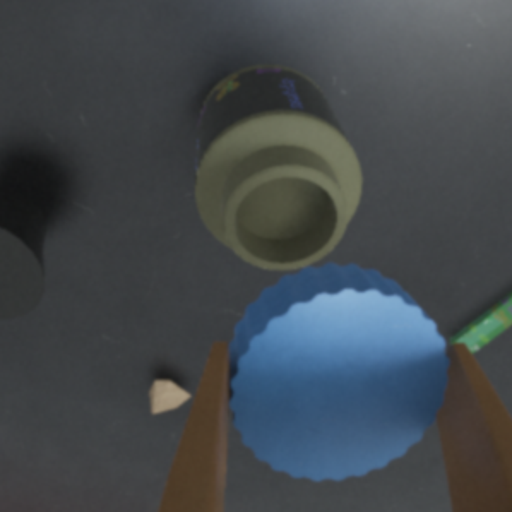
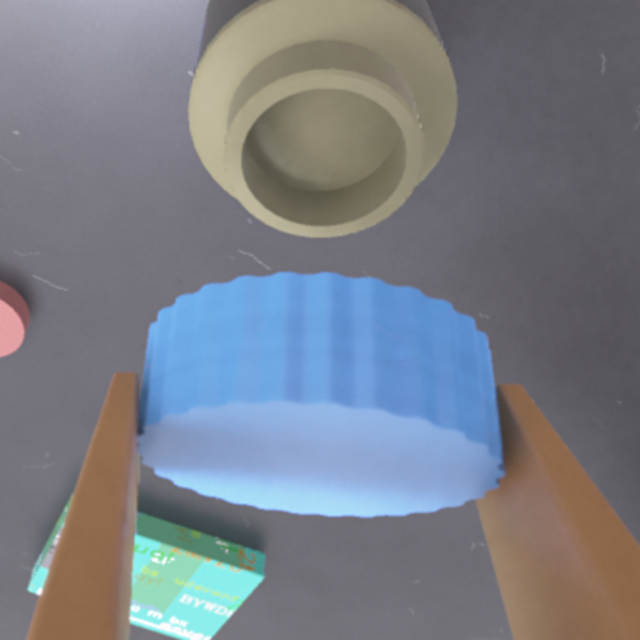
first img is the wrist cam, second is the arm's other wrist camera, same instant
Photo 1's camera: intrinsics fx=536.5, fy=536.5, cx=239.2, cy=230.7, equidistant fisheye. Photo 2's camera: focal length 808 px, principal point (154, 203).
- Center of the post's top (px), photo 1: (286, 222)
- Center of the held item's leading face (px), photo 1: (328, 358)
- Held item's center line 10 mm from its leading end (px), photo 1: (339, 383)
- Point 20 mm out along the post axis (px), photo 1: (295, 268)
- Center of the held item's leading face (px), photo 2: (312, 354)
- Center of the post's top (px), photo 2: (322, 161)
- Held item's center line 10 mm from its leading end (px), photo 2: (311, 430)
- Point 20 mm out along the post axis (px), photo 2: (327, 228)
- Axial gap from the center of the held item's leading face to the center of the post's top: 49 mm
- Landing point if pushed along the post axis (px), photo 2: (304, 154)
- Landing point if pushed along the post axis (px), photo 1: (297, 225)

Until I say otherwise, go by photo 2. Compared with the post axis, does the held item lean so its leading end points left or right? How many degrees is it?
Right, 3 degrees

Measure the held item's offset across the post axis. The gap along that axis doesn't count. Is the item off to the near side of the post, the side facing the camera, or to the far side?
near

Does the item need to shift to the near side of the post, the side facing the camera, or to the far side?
far

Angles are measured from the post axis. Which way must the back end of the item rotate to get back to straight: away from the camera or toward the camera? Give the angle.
Toward the camera, 20°

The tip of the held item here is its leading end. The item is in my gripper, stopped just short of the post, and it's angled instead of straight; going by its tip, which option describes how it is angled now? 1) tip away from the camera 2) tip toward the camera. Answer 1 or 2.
2

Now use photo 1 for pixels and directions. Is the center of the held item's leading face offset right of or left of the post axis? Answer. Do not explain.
Right

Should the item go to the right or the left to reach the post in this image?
The left
